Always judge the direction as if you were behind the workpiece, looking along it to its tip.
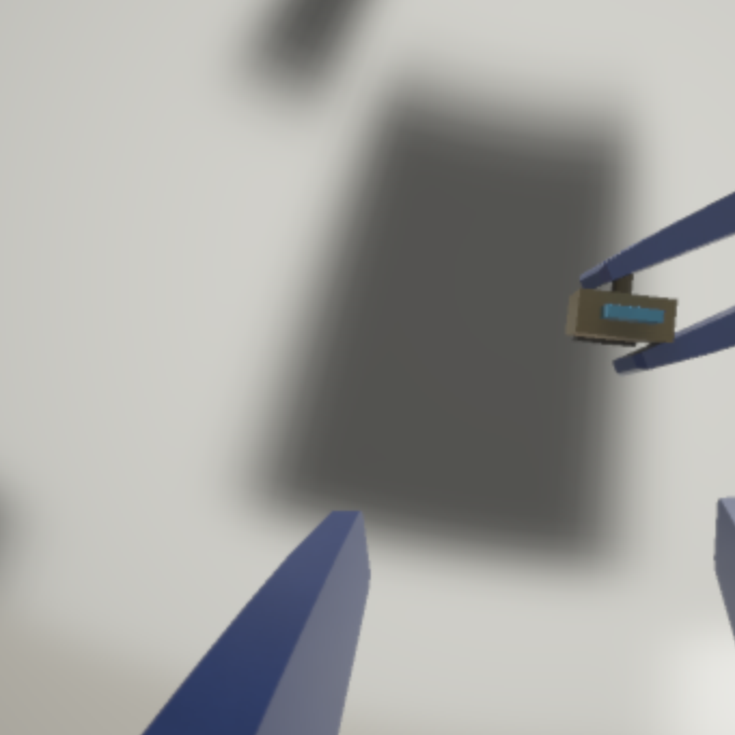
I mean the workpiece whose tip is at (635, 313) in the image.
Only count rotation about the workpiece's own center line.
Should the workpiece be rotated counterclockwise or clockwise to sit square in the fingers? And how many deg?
28 deg clockwise
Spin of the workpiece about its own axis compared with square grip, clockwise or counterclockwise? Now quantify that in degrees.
28 deg counterclockwise
